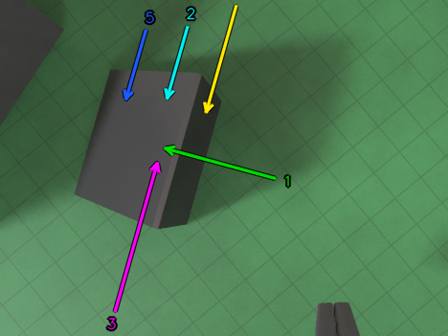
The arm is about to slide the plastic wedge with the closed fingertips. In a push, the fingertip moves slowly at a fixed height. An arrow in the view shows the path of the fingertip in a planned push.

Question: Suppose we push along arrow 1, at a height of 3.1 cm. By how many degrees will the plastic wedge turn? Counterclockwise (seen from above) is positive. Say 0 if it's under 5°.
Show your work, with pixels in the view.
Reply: The push goes from (274, 178) to (165, 148).
In the view, it goes mostly left.
The center of mass is at (155, 147). Projected to the push's height, it's at (139, 141).
The push's line passes through the center of mass.
Pushing left, through the center of mass, slides it with almost no turn.
Answer: 0
